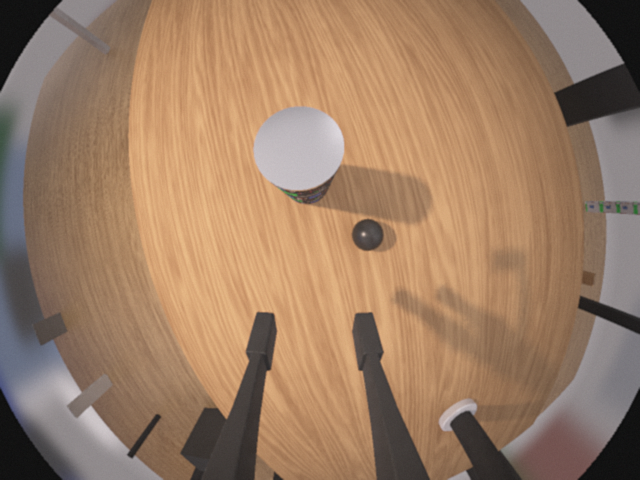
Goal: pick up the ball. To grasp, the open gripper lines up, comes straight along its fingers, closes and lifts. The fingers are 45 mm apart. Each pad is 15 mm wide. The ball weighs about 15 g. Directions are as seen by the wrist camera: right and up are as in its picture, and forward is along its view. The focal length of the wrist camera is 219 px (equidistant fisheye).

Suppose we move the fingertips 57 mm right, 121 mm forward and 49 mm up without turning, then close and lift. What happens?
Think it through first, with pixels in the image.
Open fingertips: (348, 238) and (386, 239)
Their height above the table: 18 mm
Way in: clear.
The fingers overlap it by 17 mm from their tips.
Width at the pads: 35 mm
Once gripped, the pads press on it about 10° from head-on.
Weight: about 15 g
Center of mass: (367, 234)
The pads can hold that.
Answer: It's held firmly, and lifts cleanly.
